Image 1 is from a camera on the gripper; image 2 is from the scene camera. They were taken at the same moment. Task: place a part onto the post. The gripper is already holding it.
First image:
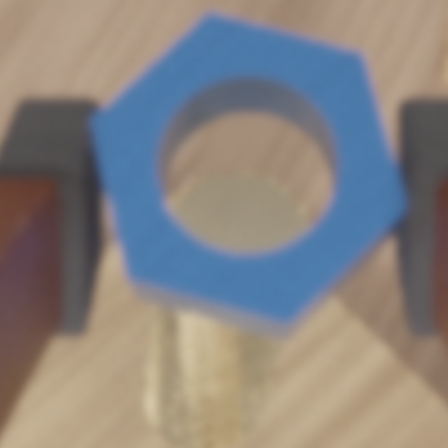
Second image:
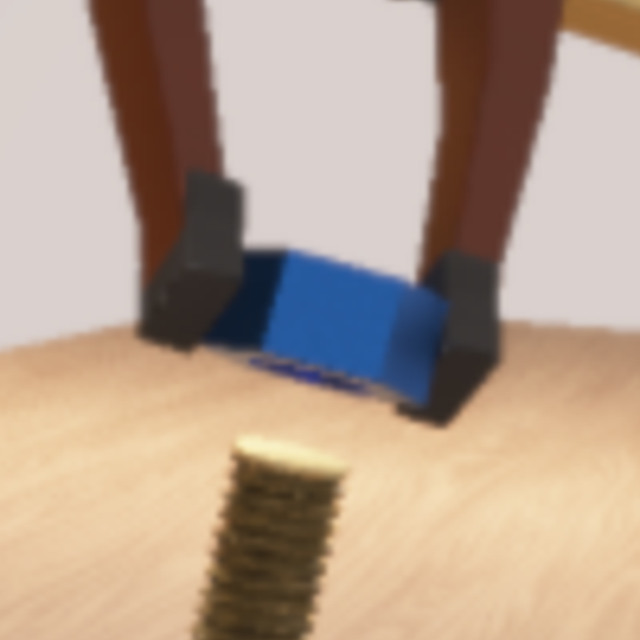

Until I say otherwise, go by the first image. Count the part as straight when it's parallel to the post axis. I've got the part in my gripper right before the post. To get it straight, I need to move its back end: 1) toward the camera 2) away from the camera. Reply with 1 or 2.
2
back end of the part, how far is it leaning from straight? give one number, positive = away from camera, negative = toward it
-14°
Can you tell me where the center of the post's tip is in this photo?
(239,237)
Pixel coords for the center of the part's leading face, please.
(249,193)
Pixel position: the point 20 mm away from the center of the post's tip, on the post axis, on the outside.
(259,150)
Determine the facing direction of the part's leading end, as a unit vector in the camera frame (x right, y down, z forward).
[0.00, 0.32, 0.95]
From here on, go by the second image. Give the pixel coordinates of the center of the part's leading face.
(311,377)
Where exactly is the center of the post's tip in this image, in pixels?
(292,455)
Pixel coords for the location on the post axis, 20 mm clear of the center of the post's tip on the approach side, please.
(328,303)
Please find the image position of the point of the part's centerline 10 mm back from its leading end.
(331,301)
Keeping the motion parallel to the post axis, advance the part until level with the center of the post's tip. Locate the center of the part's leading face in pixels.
(293,455)
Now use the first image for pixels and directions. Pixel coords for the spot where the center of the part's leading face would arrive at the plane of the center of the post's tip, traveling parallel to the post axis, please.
(239,235)
